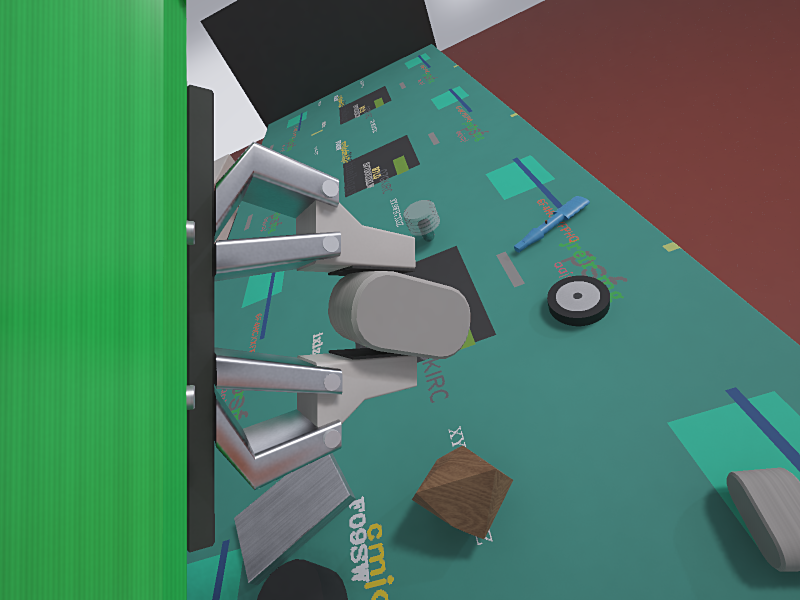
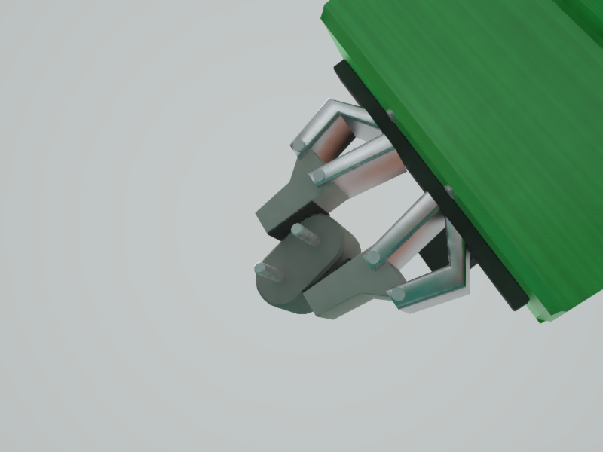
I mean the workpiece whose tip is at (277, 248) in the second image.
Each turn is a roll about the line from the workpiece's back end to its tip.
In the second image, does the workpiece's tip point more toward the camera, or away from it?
toward
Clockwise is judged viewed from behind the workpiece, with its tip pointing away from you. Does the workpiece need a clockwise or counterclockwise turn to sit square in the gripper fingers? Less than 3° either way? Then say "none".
counterclockwise
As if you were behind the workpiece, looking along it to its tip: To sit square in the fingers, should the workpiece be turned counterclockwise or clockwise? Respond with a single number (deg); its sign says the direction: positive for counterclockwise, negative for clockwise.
11.0
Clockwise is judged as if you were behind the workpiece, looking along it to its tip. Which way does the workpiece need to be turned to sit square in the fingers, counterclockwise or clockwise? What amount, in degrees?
counterclockwise, 11.0°
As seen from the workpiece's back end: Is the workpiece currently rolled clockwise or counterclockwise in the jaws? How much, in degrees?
clockwise, 11.0°
